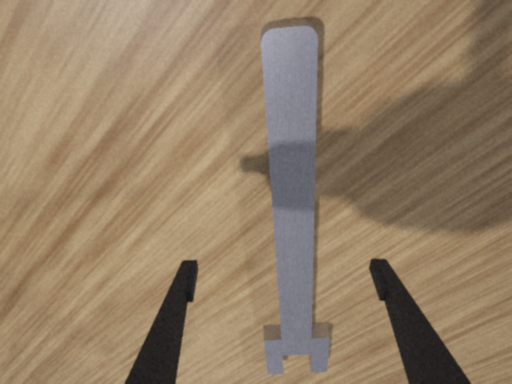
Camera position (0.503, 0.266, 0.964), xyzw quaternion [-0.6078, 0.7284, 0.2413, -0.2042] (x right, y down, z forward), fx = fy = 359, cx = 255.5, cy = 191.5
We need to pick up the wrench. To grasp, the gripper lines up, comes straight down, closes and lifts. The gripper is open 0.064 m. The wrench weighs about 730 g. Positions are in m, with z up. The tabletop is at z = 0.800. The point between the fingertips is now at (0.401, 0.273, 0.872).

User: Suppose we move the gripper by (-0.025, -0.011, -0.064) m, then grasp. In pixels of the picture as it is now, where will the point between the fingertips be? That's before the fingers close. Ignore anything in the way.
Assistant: (301, 204)

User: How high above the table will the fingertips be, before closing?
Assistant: 0.009 m

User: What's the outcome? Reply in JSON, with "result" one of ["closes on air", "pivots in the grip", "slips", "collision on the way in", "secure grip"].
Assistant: {"result": "pivots in the grip"}
